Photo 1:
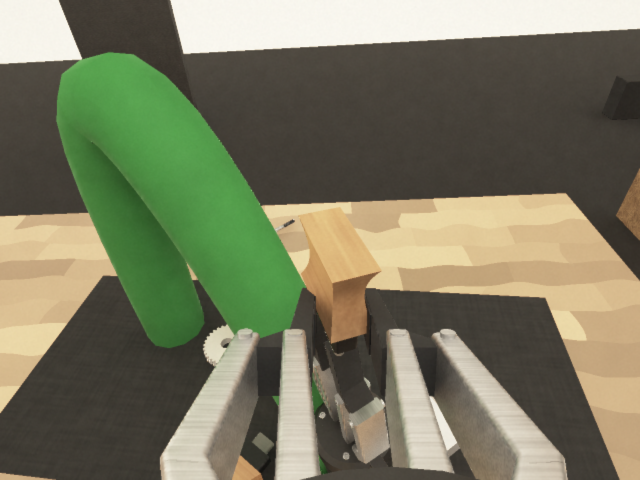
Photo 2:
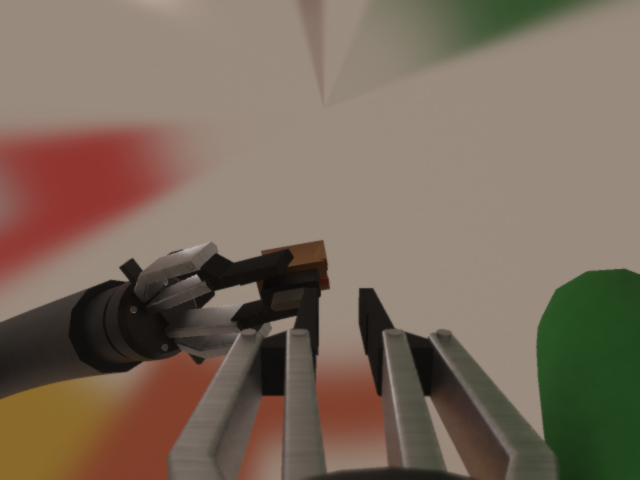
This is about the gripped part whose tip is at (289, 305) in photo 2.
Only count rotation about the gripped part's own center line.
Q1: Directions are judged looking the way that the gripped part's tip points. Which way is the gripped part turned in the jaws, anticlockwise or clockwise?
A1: anticlockwise
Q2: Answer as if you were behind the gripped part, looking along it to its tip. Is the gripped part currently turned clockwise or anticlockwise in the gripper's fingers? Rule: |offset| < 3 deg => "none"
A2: anticlockwise
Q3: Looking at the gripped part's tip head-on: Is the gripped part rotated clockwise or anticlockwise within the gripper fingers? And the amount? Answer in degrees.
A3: clockwise, 18.9 deg
